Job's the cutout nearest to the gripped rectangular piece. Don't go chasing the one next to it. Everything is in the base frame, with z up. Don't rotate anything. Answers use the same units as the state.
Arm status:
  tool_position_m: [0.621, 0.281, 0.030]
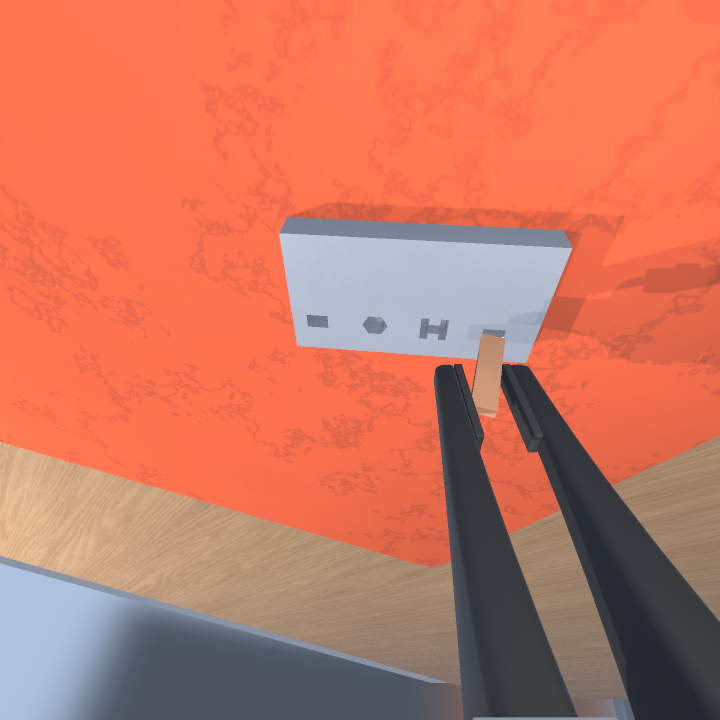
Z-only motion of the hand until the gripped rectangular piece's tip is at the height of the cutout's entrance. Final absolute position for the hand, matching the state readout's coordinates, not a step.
[0.621, 0.281, 0.023]
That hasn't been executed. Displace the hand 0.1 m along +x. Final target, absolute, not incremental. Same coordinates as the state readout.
[0.721, 0.281, 0.030]
